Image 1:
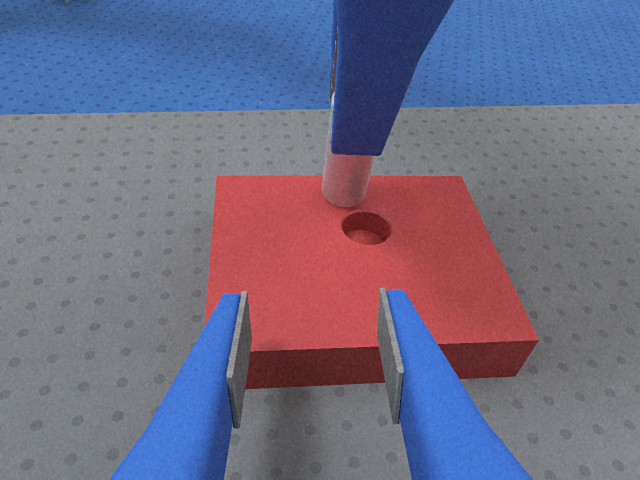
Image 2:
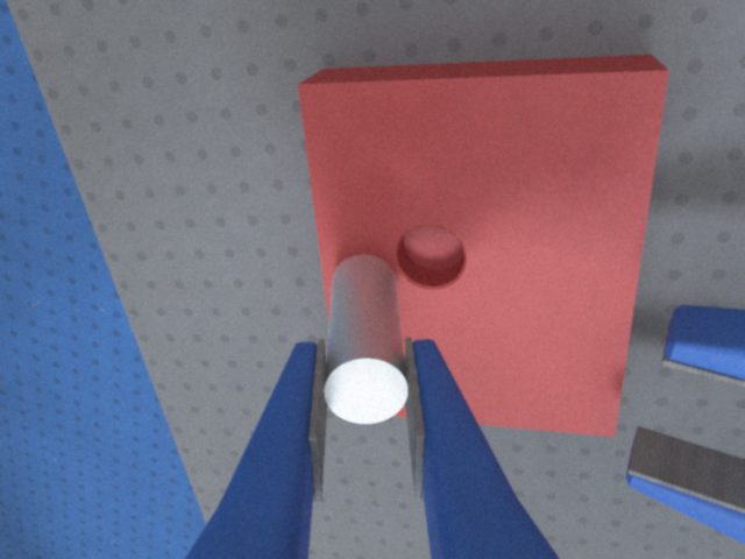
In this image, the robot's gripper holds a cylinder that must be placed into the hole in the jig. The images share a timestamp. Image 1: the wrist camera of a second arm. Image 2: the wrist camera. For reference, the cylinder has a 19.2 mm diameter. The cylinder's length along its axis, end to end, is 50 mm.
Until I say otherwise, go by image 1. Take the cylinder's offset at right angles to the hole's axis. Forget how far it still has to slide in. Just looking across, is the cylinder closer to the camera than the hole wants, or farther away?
farther away
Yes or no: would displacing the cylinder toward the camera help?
Yes
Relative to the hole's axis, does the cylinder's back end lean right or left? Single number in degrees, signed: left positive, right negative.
-2
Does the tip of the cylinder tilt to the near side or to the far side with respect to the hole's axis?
far side
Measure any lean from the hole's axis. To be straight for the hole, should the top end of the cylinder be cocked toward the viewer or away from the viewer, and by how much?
Away from the viewer, 14°
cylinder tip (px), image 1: (344, 188)
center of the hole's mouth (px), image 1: (366, 226)
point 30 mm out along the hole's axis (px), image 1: (377, 167)
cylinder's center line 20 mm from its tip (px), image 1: (349, 158)
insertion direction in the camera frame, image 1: [-0.07, 0.71, 0.70]
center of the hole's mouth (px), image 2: (429, 257)
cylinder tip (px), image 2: (363, 282)
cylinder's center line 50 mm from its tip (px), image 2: (366, 391)
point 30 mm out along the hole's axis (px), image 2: (413, 310)
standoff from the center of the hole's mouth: 3.8 mm
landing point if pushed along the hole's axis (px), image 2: (366, 276)
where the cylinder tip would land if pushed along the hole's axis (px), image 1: (343, 195)
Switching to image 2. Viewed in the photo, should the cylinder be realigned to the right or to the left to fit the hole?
Right
